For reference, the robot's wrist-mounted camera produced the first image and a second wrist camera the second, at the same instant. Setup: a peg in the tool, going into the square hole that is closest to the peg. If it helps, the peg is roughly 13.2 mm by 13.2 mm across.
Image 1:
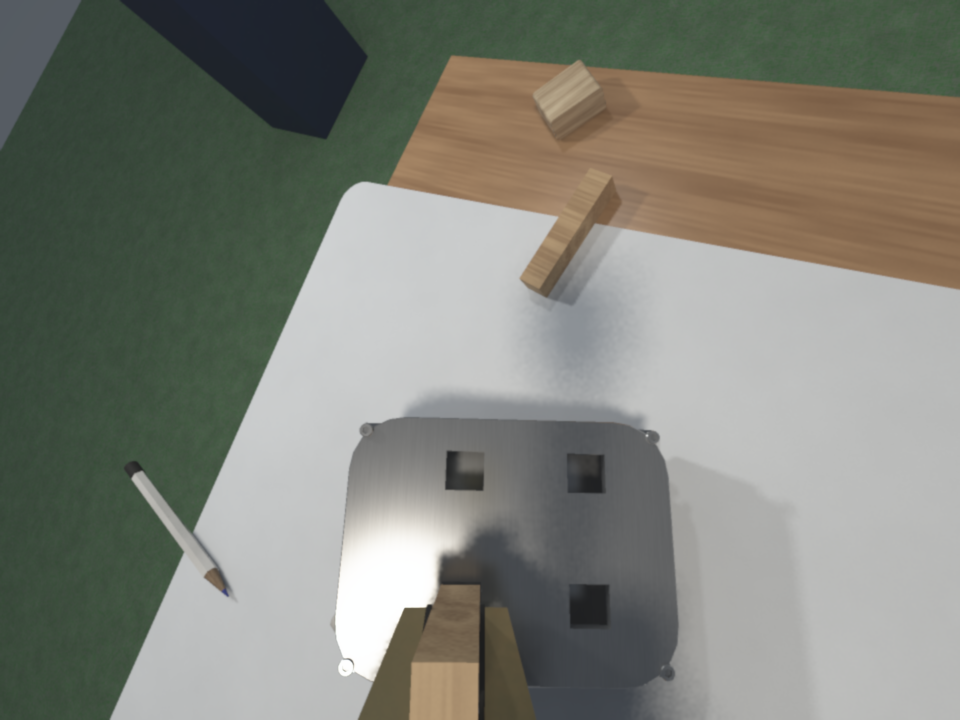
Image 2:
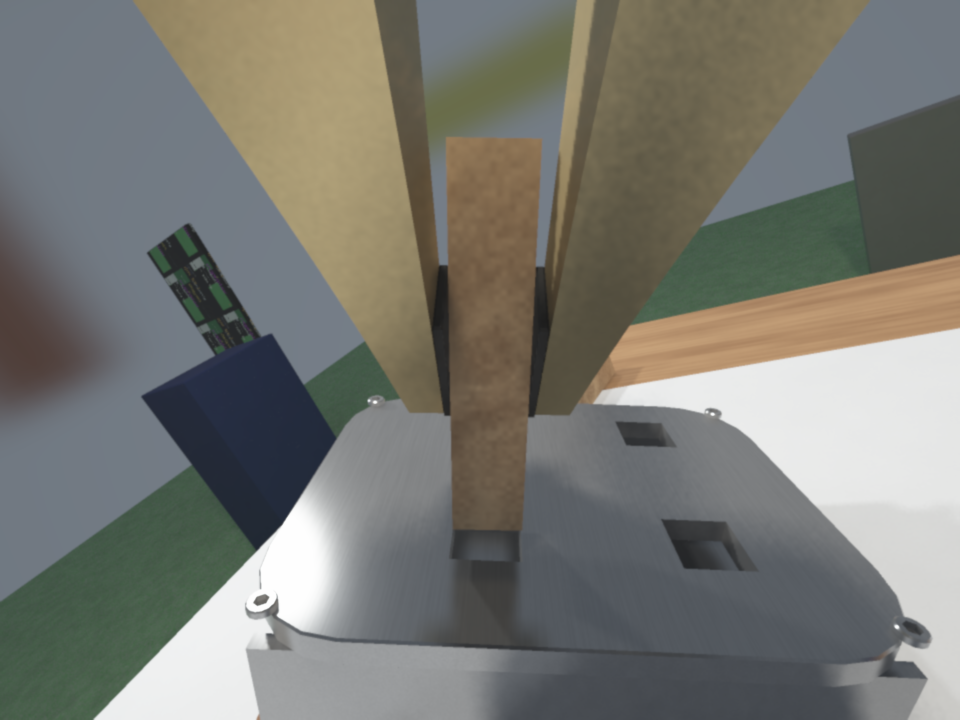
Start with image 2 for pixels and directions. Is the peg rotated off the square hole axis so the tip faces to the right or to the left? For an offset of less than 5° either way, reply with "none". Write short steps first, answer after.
Tip at (487, 507)
50 mm back along its center line: (491, 256)
If it were straight, that would be at (496, 255)
The difference has a component of 4.0 px to the left
At about 6.12 px/mm, that's 4.0 / 6.12 = 0.7 mm
Its rear end leans asin(0.7 / 50) = 1° that way, so its tip points to the right
So: none

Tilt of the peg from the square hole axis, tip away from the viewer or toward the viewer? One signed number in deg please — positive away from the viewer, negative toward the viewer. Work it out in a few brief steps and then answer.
If it were straight, the peg would be seen about 52° from end-on
It's seen about 51° from end-on
Its rear end leans 52 - 51 = 1° toward the viewer, so its tip points away from the viewer
So: 1

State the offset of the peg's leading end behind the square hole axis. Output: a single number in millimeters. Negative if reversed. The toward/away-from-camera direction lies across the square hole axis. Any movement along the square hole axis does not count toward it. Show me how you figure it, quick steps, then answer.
Image 2: tip at (487, 507), square hole at (486, 534)
Image 1: tip at (460, 606), square hole at (460, 603)
Let g be the gap along the axis, d the offset away from image 2's camera, and s the offset to the right in image 2
s ≈ 0.0 mm
In image 2 it looks 5.2 mm out along the axis: 0.76 g + 0.65 d = 5.2
In image 1 it looks 0.7 mm out along the axis: 0.22 g - 0.97 d - 0.1 s = 0.7
Solving: g = 6.2 mm, d = 0.7 mm
So: 0.7

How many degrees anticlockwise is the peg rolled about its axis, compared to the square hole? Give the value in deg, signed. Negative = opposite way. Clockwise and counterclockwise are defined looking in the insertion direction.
1
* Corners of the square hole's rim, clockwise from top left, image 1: (440, 581), (481, 582), (480, 627), (438, 626)
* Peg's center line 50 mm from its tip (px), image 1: (450, 665)
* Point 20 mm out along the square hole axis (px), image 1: (458, 620)
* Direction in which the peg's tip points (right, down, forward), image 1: [-0.01, 0.23, 0.97]
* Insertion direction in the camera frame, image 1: [-0.02, 0.25, 0.97]
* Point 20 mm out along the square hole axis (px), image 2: (489, 449)
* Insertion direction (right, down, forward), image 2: [-0.03, 0.93, 0.35]
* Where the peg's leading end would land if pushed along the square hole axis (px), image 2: (486, 532)
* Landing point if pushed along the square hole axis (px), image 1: (460, 601)

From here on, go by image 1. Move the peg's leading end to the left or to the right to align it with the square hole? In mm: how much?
0.0 mm

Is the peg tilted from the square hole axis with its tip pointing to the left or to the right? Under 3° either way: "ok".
ok
